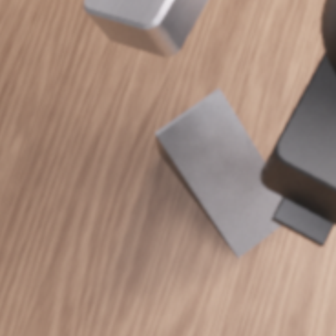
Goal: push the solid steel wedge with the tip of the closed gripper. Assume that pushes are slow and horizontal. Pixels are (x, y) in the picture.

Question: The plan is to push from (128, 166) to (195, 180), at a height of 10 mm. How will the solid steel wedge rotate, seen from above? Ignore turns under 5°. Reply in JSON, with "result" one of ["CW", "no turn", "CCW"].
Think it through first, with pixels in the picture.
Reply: In the picture, it goes mostly right.
The center of mass is at (215, 162).
The push's line passes below the center of mass.
Pushing right, below the center of mass, turns it counterclockwise.
Answer: {"result": "CCW"}
